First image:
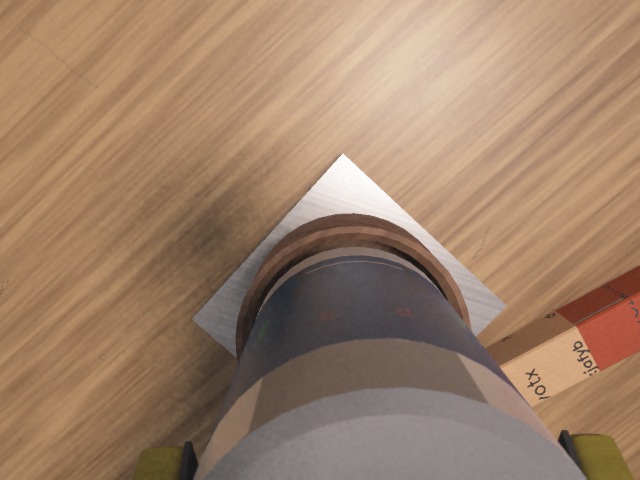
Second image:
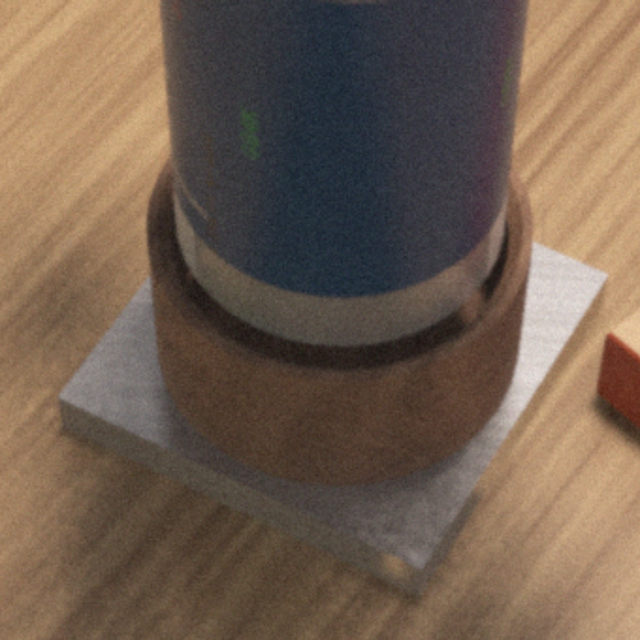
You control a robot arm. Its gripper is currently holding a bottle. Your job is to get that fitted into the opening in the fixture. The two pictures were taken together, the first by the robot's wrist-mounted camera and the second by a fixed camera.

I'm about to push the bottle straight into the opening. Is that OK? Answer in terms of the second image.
Yes. It's lined up and straight, so push it straight in.
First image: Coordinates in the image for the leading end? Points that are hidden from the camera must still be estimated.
[353, 343]
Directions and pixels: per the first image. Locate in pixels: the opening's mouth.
[353, 343]
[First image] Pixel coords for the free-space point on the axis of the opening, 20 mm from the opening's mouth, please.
[357, 372]
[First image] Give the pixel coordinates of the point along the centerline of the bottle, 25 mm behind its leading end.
[359, 382]
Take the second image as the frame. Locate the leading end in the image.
[340, 222]
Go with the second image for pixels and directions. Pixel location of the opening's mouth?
[340, 223]
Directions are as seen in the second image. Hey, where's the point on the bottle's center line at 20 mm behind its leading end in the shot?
[341, 133]
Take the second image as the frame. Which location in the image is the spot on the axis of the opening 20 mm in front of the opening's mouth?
[341, 135]
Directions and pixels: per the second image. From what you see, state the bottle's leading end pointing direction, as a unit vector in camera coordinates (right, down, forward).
[-0.02, 0.49, 0.87]
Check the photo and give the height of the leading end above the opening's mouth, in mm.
0.4
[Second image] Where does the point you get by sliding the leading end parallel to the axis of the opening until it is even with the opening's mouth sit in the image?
[340, 223]
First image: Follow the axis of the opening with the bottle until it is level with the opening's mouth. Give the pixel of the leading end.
[353, 343]
